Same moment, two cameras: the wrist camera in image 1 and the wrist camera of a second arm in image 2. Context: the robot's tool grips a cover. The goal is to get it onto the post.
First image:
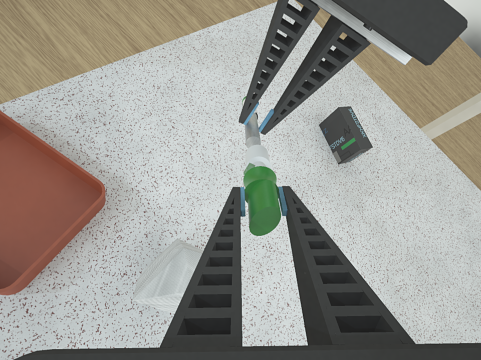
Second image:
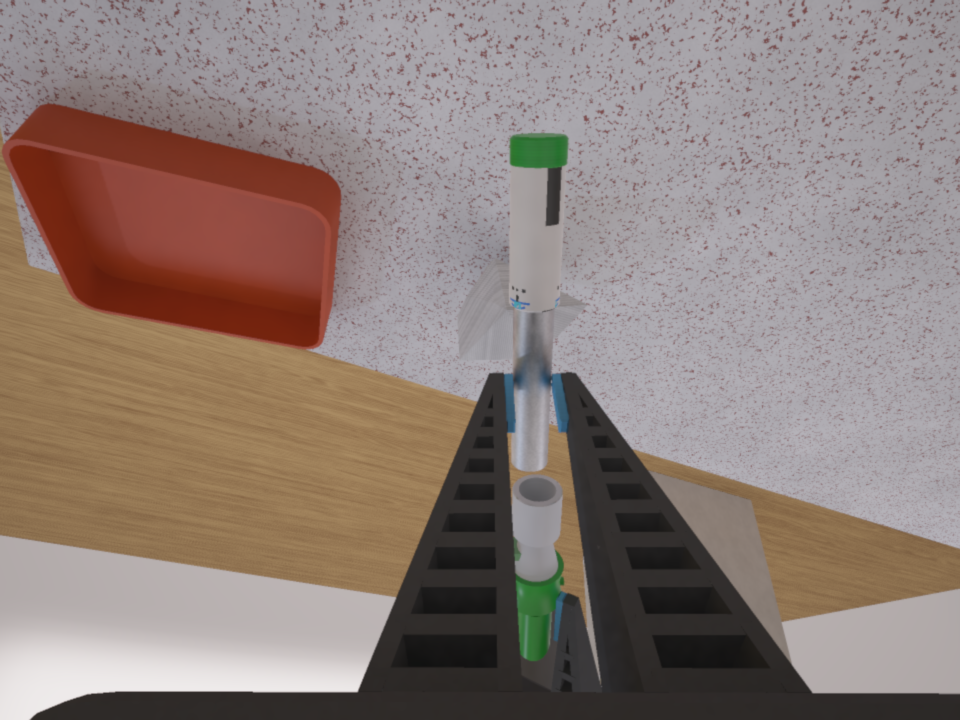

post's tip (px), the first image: [253, 143]
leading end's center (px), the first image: [256, 154]
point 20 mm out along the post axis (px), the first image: [254, 158]
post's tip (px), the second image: [529, 460]
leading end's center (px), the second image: [537, 489]
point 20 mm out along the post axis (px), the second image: [527, 515]
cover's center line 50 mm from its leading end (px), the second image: [532, 609]
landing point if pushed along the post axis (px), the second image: [538, 457]
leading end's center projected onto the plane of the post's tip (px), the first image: [255, 146]

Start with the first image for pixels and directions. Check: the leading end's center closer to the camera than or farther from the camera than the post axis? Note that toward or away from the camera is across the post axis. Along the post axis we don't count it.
farther

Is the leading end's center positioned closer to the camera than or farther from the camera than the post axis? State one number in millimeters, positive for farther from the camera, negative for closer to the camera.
+2.7
